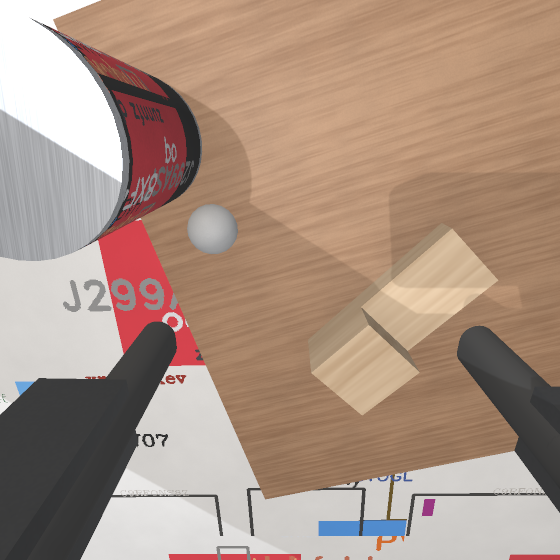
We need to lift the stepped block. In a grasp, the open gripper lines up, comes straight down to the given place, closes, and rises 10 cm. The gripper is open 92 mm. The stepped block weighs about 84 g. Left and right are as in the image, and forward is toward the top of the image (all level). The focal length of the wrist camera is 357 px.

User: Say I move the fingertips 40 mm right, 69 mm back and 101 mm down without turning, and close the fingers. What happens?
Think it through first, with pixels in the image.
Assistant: Open fingertips: (291, 351) and (430, 353)
Their height above the table: 21 mm
Way in: clear.
The fingers overlap it by 19 mm from their tips.
Width at the pads: 65 mm
Once gripped, the pads press on it head-on.
Weight: about 84 g
Center of mass: (383, 330), 20 mm horizontally from the middle of where it's gripped
The pads can hold that.
Answer: It's held firmly, and lifts cleanly.

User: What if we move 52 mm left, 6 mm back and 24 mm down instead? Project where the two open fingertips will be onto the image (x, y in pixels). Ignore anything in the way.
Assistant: (67, 320) and (295, 323)

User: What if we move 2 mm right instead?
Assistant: (183, 338) and (461, 342)

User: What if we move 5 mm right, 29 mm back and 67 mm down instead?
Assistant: (227, 321) and (400, 324)

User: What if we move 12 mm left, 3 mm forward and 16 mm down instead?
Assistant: (157, 309) and (406, 312)
